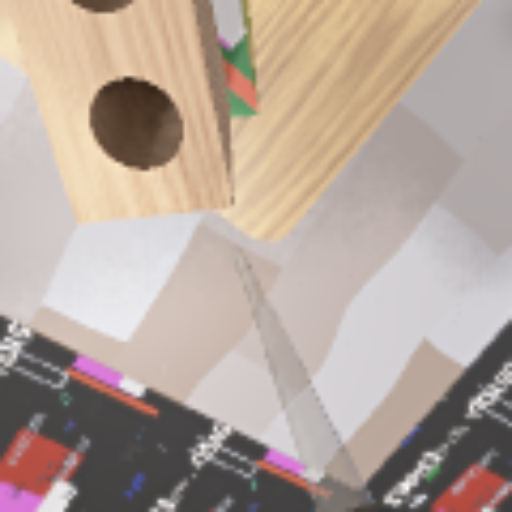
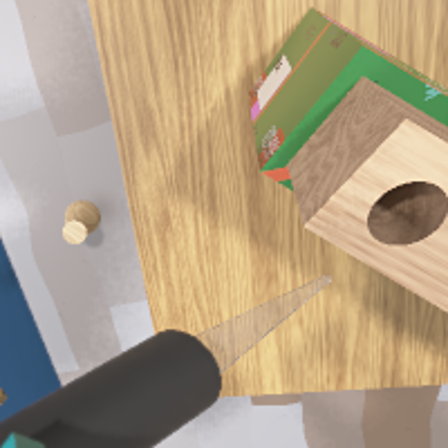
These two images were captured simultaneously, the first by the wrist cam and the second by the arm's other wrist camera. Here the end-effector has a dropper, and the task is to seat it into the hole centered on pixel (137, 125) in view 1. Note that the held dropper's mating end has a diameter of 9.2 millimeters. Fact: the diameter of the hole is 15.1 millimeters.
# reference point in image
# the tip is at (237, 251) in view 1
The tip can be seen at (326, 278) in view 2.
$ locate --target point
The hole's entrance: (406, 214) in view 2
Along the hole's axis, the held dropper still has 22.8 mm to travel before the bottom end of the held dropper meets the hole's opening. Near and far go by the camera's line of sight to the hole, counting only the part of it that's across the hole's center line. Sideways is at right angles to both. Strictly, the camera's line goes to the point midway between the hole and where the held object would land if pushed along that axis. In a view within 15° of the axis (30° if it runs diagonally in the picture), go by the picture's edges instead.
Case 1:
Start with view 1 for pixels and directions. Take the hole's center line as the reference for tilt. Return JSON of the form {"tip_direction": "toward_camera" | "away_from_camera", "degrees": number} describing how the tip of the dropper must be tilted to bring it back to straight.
{"tip_direction": "away_from_camera", "degrees": 26}

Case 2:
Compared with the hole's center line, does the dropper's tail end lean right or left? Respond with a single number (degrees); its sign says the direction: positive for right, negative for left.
20

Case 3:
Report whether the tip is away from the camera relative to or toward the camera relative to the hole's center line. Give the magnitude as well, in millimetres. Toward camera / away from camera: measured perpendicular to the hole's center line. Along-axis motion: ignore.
Away, 8 mm

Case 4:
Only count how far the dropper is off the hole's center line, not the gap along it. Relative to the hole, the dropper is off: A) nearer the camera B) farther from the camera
B
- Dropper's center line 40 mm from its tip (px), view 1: (328, 468)
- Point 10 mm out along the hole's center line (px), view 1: (134, 152)
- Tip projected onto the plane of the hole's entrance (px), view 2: (314, 237)
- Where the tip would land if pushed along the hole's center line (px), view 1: (234, 185)
